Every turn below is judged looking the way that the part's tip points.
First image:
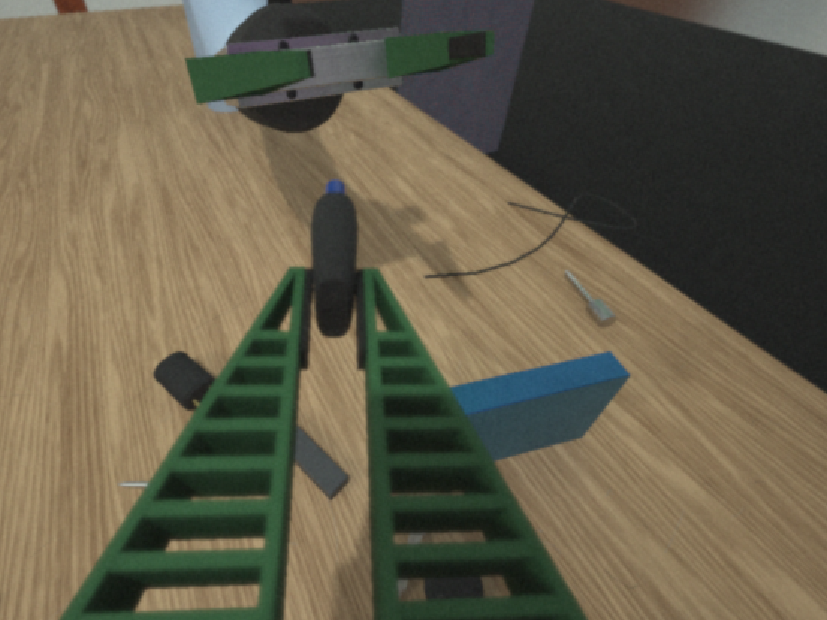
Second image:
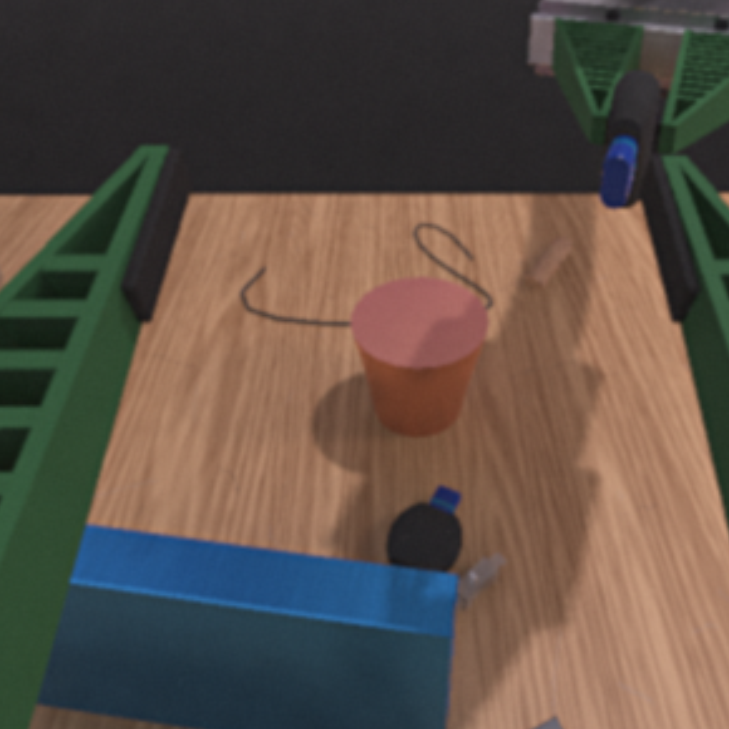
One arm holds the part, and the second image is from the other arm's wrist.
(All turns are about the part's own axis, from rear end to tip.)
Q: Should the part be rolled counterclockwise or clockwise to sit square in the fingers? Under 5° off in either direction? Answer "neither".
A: neither

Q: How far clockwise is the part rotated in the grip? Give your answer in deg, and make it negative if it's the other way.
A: -1
